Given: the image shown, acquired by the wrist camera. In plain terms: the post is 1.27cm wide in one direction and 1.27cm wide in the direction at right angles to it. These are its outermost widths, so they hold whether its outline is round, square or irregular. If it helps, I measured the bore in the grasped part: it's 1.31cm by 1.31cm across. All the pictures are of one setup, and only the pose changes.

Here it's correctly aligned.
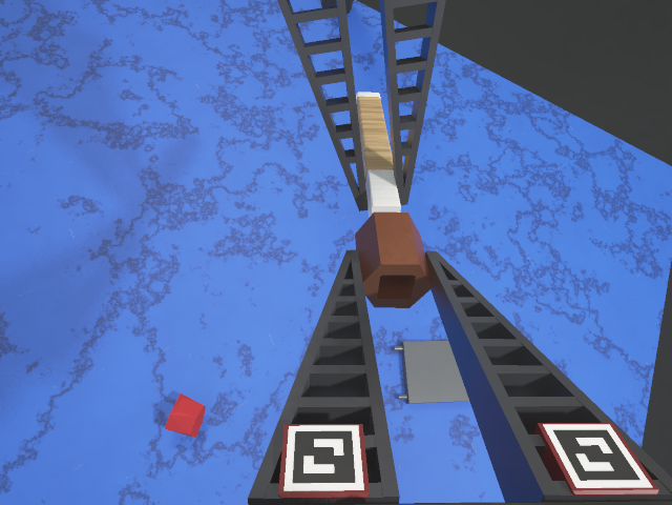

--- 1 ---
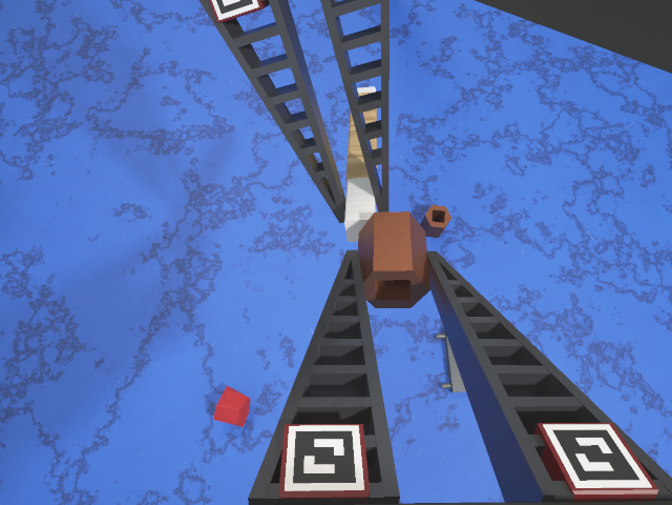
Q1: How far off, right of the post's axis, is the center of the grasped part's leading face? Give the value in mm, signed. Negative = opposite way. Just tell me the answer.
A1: 13.1
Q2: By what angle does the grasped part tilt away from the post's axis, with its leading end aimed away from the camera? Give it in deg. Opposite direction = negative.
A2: -2.4
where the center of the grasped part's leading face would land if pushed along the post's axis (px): (391, 229)

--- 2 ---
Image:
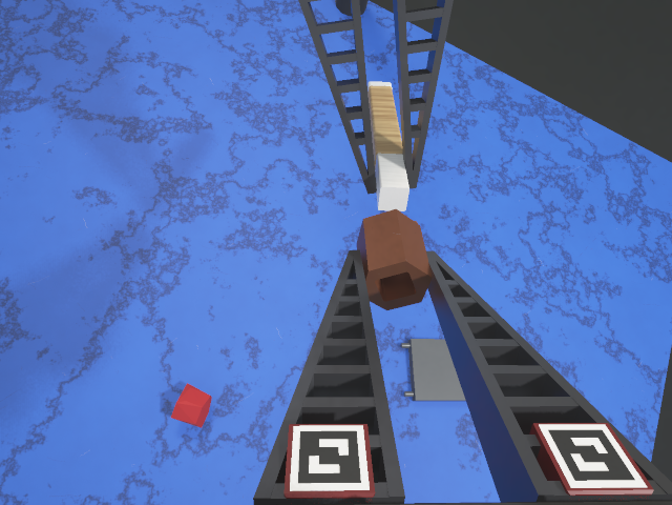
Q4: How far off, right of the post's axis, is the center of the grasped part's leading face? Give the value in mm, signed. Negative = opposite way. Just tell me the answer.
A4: -4.3
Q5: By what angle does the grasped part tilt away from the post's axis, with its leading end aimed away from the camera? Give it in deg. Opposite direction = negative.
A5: -1.1
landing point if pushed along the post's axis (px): (384, 209)

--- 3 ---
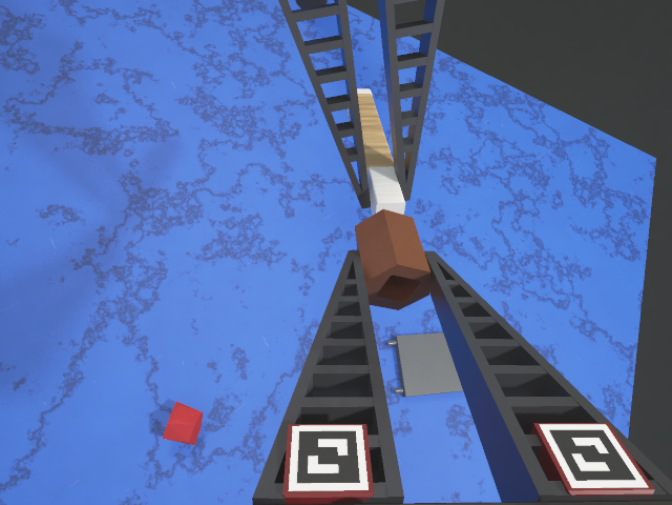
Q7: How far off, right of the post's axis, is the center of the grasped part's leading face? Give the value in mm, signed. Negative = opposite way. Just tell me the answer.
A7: -4.3
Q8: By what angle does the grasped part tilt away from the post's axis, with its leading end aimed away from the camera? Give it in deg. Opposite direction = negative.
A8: -2.8
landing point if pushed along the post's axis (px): (379, 215)
